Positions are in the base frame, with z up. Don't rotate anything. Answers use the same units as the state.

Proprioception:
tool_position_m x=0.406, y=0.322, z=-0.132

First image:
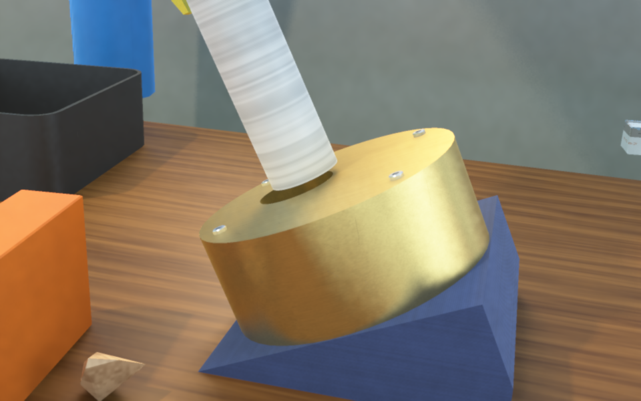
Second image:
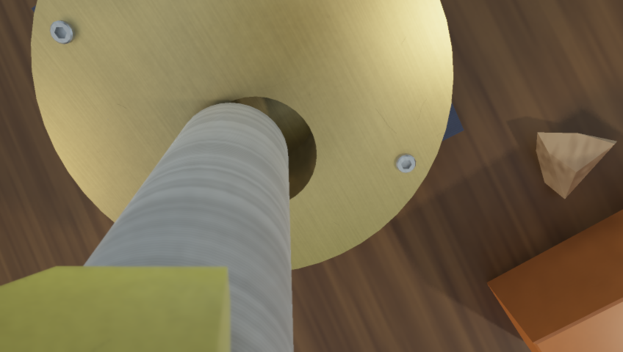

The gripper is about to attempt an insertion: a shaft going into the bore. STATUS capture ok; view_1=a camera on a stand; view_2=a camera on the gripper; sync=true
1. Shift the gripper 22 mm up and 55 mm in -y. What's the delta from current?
x=0.000, y=-0.055, z=0.022
